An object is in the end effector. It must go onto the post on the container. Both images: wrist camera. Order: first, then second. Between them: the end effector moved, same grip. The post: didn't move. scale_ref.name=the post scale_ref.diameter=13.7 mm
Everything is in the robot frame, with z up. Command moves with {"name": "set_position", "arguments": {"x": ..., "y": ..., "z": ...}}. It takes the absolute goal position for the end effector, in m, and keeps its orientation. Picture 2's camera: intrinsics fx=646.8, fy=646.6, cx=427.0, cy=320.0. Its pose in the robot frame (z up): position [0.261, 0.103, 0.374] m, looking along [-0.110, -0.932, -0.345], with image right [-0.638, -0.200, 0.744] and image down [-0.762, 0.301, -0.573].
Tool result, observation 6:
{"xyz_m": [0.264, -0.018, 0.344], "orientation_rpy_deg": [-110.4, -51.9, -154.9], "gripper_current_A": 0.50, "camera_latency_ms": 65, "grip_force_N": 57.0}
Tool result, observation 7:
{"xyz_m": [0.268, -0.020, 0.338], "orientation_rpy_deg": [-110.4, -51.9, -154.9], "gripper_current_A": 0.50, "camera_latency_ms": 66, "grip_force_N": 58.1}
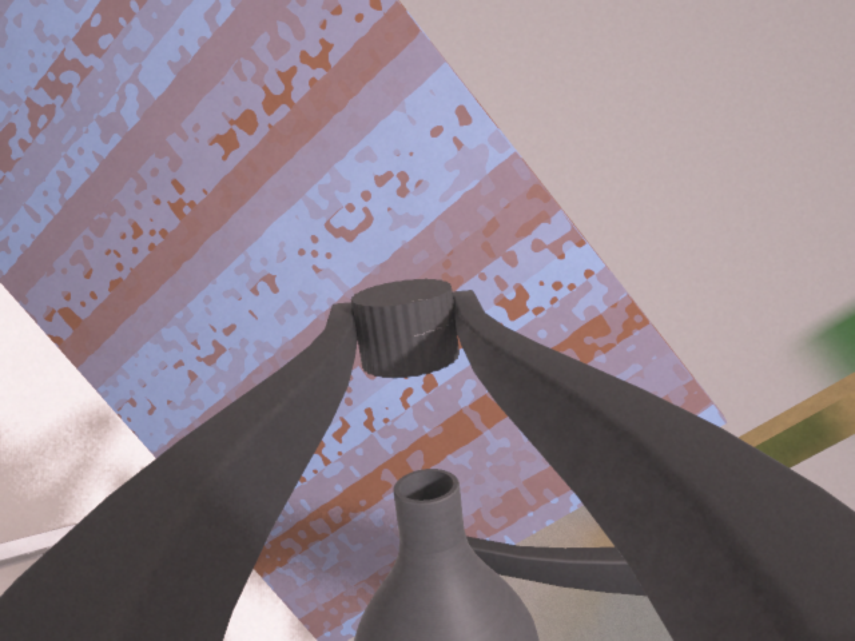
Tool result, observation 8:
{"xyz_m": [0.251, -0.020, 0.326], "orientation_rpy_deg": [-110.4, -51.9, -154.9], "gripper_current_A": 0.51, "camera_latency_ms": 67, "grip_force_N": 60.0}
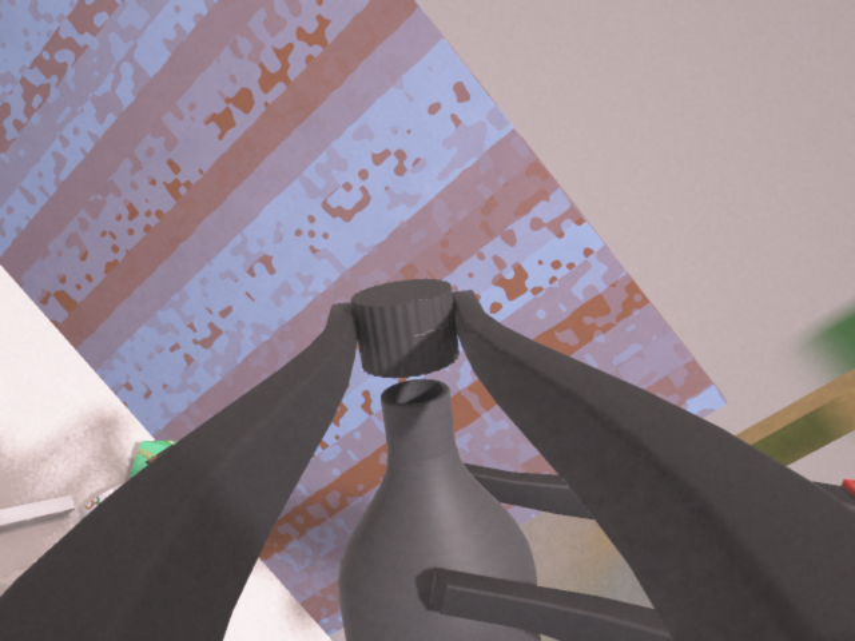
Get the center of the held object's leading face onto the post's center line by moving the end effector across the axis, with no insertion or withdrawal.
{"name": "set_position", "arguments": {"x": 0.251, "y": -0.018, "z": 0.326}}

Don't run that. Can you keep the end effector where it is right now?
{"name": "set_position", "arguments": {"x": 0.251, "y": -0.020, "z": 0.326}}

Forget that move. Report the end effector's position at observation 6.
[0.264, -0.018, 0.344]
